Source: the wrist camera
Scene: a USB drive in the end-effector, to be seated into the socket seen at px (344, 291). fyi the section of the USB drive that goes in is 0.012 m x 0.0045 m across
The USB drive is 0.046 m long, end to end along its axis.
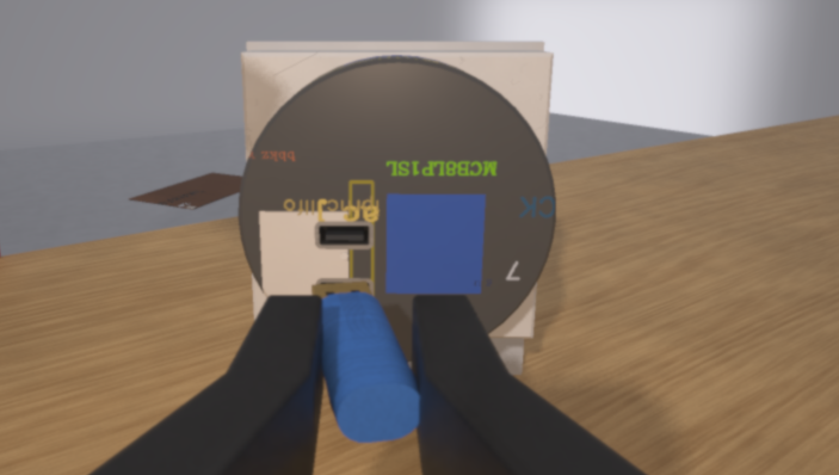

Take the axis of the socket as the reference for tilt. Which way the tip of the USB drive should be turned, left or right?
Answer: It should be turned to the right.

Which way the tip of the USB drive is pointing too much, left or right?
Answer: It points too much to the left.

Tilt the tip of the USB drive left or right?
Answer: Right

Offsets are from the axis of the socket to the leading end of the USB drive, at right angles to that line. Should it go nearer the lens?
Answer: No

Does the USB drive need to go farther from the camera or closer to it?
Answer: Farther from the camera, by 11 mm.

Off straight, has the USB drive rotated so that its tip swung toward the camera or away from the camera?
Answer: Away from the camera
